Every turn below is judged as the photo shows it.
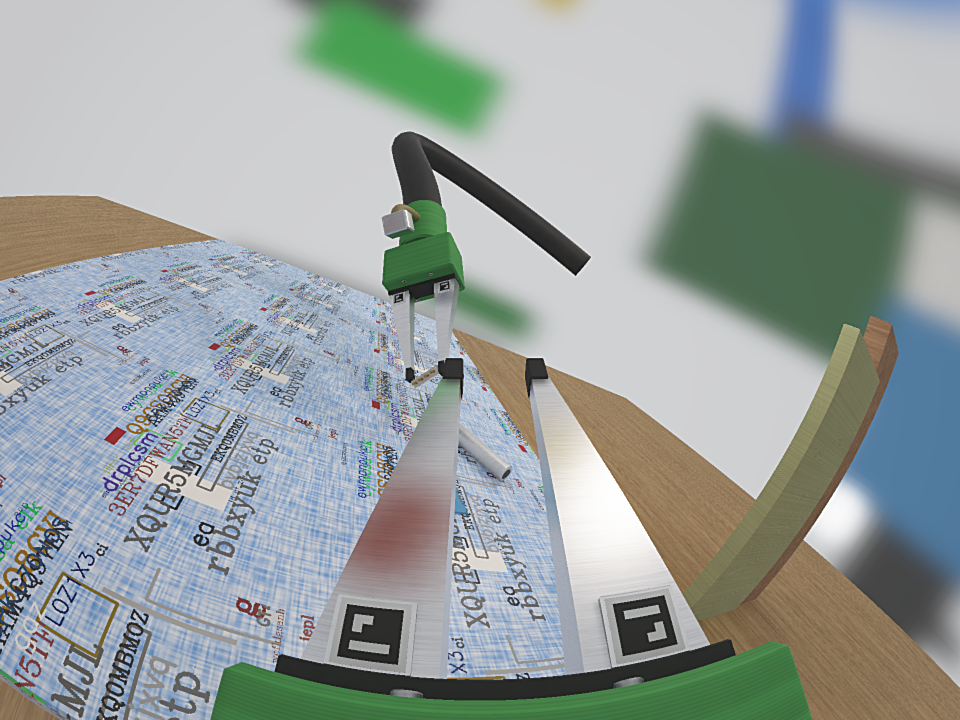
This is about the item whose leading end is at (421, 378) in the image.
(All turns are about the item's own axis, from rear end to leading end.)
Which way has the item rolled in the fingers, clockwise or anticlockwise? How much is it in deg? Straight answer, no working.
20° anticlockwise
